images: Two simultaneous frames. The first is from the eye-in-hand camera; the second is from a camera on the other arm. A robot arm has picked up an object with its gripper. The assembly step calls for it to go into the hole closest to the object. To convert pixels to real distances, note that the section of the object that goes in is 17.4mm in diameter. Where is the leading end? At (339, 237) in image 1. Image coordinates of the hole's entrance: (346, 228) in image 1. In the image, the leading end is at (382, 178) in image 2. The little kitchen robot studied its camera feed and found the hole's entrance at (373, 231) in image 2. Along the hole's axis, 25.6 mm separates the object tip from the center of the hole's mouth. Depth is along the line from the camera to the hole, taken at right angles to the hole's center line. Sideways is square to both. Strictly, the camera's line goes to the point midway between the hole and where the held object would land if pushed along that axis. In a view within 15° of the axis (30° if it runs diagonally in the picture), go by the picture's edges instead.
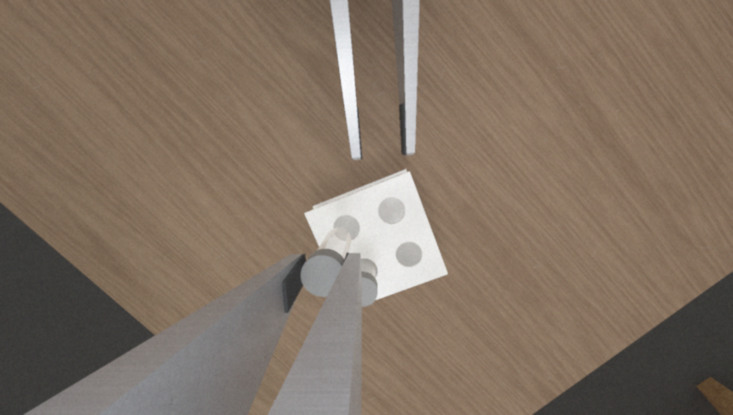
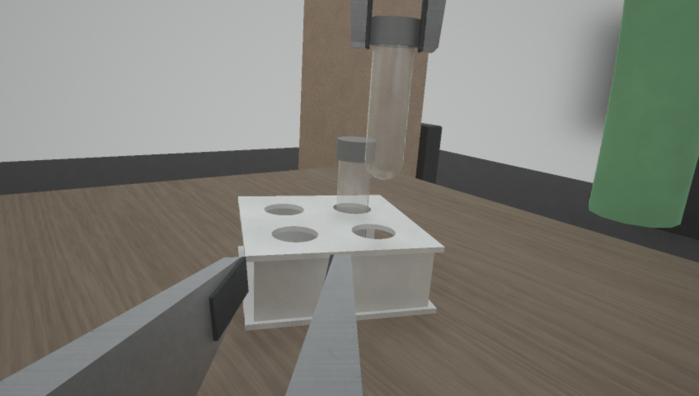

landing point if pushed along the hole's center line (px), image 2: (377, 231)
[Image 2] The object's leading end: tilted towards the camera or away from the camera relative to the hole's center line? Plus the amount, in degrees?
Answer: 0°
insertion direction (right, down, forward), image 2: [-0.06, 0.96, 0.26]
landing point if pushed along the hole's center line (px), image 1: (343, 228)
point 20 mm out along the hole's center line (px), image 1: (343, 235)
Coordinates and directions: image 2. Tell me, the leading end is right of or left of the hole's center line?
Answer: right
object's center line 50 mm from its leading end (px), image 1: (328, 263)
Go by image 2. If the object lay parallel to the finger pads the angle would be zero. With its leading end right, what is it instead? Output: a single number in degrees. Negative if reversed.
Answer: 0
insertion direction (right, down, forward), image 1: [0.03, -0.19, 0.98]
